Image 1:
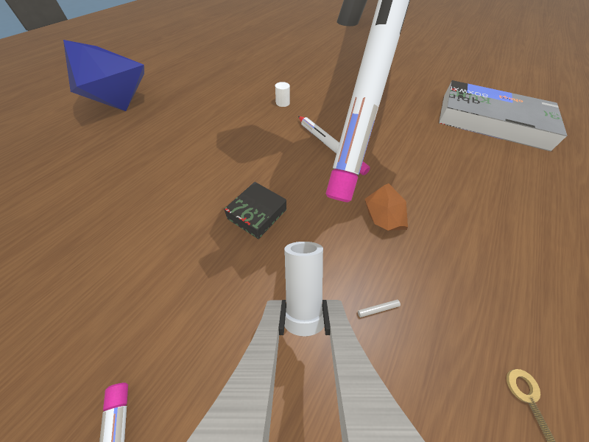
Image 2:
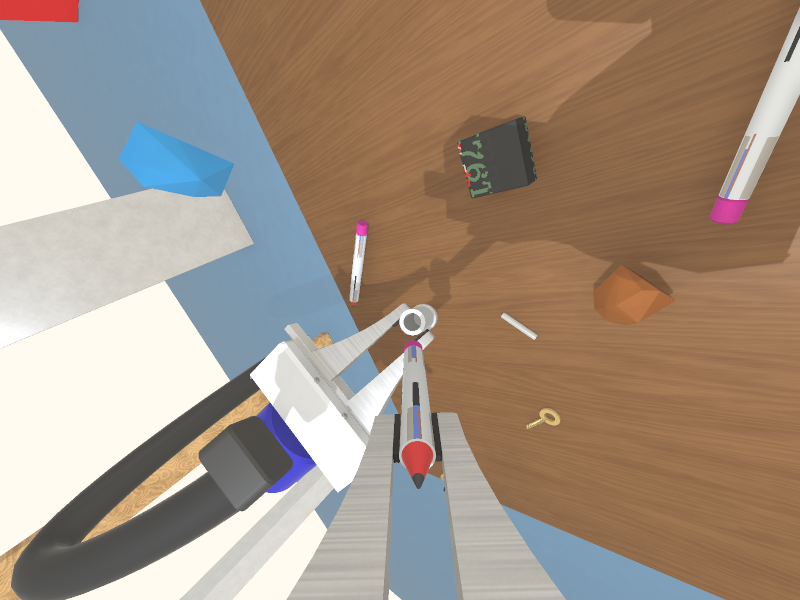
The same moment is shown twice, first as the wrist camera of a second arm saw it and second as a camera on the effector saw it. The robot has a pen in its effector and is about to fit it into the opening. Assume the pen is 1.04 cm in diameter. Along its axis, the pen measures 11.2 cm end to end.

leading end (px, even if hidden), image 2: (413, 348)
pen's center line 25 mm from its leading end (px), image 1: (355, 135)
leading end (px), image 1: (337, 199)
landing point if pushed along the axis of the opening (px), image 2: (421, 342)
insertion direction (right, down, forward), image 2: [0.25, -0.04, 0.97]
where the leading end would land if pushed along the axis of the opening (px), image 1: (336, 251)
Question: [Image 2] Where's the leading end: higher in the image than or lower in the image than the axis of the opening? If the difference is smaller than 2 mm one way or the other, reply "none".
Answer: lower
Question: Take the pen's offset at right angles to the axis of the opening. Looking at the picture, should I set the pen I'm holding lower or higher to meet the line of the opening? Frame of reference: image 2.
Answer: higher
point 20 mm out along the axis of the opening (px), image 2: (404, 325)
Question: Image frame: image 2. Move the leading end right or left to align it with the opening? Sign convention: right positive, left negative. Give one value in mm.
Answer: -6.0
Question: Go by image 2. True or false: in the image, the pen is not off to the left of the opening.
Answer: True
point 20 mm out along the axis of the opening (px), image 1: (303, 203)
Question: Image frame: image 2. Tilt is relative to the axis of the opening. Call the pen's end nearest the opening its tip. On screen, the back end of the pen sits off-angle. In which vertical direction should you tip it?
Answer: Up
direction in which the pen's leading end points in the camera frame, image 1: [-0.25, 0.95, 0.19]
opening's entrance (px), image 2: (412, 322)
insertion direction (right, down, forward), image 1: [0.01, 0.96, 0.28]
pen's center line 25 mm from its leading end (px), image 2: (413, 363)
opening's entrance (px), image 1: (303, 248)
